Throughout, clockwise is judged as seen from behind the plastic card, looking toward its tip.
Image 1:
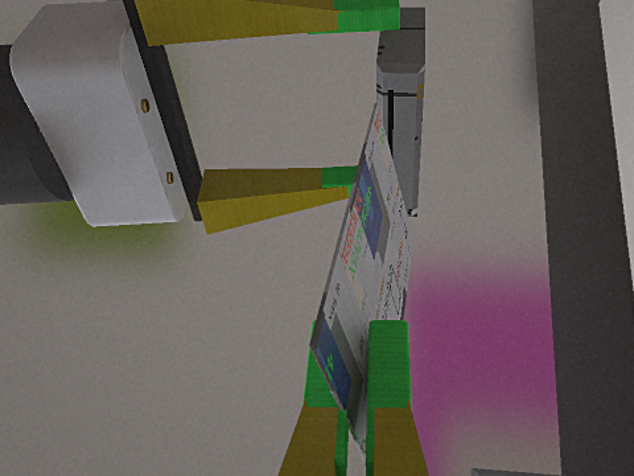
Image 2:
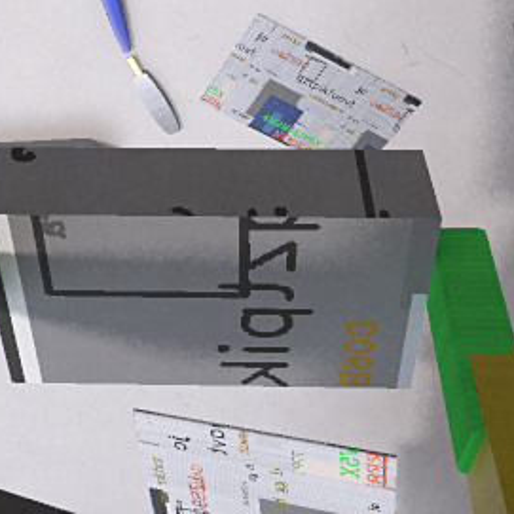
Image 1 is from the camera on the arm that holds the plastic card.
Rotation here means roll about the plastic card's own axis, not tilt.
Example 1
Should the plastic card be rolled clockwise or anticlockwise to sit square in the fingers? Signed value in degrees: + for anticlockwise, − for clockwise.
-13
